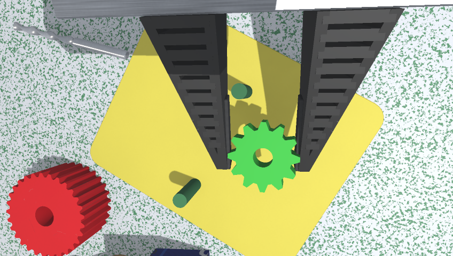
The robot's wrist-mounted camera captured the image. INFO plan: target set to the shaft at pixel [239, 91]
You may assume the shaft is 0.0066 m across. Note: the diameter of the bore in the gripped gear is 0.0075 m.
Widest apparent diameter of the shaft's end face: 16 px
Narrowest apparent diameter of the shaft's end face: 16 px
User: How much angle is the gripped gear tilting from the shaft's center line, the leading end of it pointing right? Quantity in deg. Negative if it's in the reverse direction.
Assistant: 3
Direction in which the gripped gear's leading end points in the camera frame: [0.23, -0.15, 0.96]
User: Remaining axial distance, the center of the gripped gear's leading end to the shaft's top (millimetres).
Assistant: Hard to tell from nearly end-on: about 1 to 14 mm. A look from the side would help.
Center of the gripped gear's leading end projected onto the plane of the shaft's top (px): (265, 151)
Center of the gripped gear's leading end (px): (264, 153)
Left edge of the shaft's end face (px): (231, 91)
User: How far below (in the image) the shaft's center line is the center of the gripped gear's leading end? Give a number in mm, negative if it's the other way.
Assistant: 24.8
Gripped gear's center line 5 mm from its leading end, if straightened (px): (264, 156)
